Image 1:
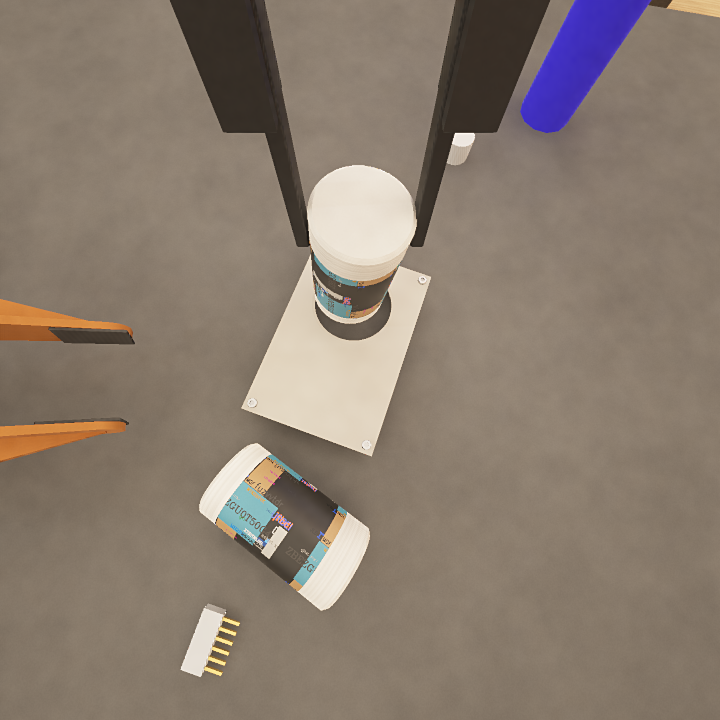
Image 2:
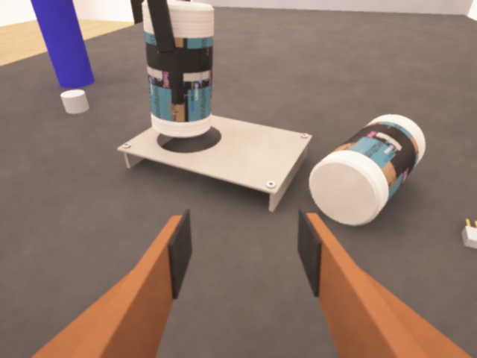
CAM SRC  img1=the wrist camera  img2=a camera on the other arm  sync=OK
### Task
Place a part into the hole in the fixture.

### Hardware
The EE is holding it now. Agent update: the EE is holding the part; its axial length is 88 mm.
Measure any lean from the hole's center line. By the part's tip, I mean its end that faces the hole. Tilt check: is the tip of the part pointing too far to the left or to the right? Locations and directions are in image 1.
left
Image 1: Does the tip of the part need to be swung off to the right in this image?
Yes.
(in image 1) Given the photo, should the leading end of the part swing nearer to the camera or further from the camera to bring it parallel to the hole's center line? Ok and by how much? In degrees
nearer, 4.3 degrees
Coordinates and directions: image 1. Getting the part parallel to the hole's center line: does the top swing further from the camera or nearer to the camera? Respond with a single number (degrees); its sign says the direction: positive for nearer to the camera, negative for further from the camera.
-4.3
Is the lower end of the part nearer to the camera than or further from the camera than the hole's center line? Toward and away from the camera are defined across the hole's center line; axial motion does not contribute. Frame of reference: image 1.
further
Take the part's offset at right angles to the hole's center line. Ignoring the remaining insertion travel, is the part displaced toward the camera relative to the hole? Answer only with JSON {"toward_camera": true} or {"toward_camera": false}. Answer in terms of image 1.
{"toward_camera": false}
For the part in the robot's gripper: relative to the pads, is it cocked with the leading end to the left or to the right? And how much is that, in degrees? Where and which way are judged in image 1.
left, 5.9 degrees
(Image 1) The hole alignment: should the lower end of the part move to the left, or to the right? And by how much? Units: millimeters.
right, 3.5 mm
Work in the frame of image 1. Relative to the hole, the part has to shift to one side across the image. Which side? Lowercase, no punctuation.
right
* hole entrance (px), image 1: (353, 303)
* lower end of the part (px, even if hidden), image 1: (348, 291)
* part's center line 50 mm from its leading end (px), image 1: (355, 255)
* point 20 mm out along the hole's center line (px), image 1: (354, 290)
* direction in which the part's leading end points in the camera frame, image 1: [-0.10, 0.18, 0.98]
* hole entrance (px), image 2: (189, 136)
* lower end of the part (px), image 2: (181, 126)
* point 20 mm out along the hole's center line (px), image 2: (186, 114)
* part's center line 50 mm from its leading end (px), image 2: (180, 62)
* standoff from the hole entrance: 10.4 mm
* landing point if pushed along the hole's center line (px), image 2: (183, 137)
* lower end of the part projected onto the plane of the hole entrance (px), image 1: (348, 297)
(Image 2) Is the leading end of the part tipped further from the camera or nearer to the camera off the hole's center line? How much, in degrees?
nearer, 1.7 degrees
